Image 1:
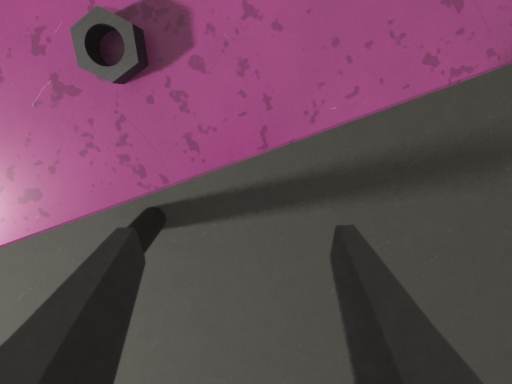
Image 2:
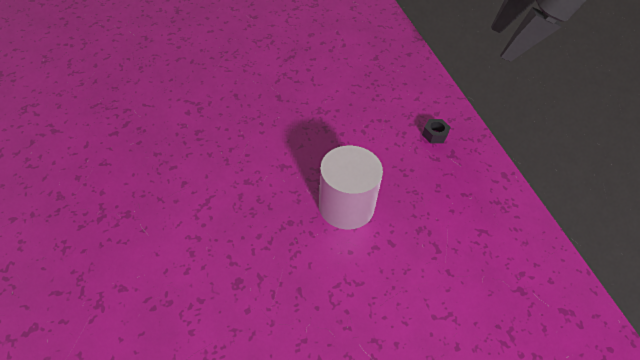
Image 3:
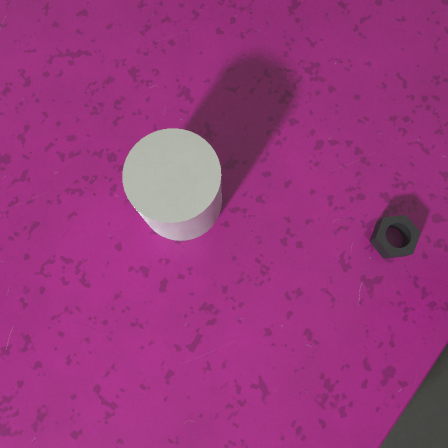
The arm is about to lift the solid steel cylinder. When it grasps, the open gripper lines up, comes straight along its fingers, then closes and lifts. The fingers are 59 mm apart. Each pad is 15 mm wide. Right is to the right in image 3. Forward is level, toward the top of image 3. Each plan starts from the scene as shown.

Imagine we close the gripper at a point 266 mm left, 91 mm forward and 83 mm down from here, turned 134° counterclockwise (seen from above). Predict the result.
It slips out as the fingers close.

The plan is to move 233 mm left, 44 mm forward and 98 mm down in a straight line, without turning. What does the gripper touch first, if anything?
The solid steel cylinder

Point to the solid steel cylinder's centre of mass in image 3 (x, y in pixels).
(177, 189)
